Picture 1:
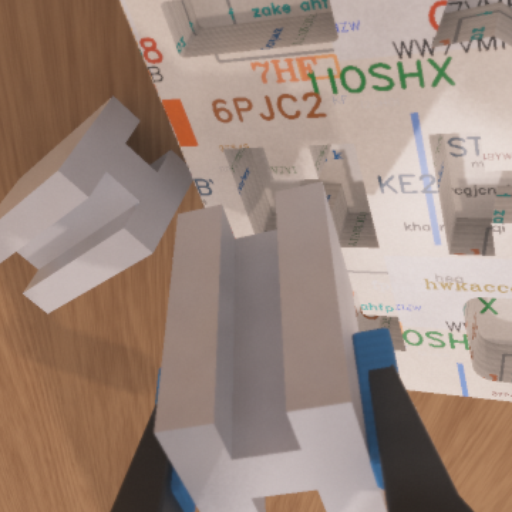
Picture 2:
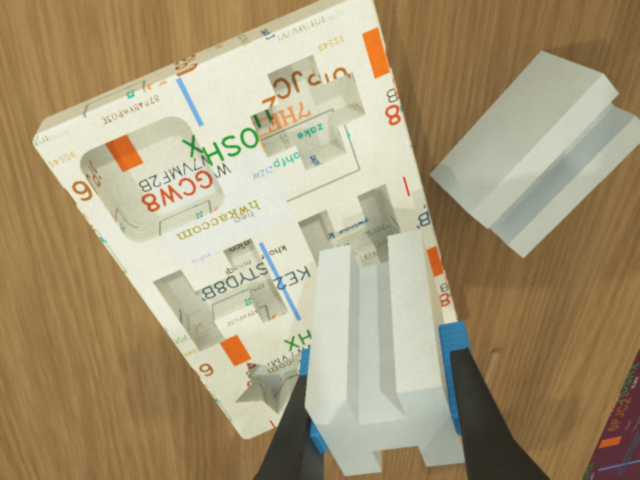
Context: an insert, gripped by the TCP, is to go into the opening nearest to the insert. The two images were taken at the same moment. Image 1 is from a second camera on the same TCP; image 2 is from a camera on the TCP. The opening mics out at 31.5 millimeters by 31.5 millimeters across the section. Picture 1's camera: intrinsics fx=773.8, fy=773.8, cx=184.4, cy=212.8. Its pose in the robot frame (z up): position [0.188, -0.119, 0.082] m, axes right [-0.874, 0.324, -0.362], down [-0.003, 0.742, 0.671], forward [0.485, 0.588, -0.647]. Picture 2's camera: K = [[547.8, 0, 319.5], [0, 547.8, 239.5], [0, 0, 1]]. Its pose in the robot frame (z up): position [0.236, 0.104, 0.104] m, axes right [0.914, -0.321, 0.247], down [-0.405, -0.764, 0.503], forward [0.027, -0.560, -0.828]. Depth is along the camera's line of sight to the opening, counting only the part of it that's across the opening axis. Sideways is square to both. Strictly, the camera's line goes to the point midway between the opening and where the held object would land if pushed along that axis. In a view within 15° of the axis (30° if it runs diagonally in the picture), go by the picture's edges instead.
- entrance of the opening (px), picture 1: (301, 198)
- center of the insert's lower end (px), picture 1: (267, 252)
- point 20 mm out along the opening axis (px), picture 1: (278, 258)
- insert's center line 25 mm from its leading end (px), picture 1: (270, 337)
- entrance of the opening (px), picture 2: (355, 239)
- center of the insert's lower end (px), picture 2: (382, 277)
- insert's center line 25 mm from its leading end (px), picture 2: (384, 338)
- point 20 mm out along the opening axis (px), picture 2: (374, 271)
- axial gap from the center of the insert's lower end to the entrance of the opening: 20.7 mm
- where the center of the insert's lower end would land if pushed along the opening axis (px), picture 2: (361, 243)
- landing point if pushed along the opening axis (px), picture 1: (293, 190)
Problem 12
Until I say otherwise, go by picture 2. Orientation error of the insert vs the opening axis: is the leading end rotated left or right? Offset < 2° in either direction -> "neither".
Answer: right
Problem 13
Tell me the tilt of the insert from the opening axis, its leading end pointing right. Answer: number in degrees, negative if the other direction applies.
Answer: 19
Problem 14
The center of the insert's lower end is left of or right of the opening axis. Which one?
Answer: right
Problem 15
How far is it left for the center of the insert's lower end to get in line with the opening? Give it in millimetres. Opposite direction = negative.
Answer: 1.0
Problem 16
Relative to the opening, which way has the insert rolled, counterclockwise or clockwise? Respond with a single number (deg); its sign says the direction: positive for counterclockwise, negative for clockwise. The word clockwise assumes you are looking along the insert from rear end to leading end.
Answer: 0
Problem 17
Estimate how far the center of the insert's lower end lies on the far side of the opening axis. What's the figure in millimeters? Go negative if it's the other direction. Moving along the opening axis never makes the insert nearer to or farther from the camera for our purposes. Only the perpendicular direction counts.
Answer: 2.9
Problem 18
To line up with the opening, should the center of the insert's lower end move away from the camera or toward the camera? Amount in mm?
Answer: 2.9 mm toward
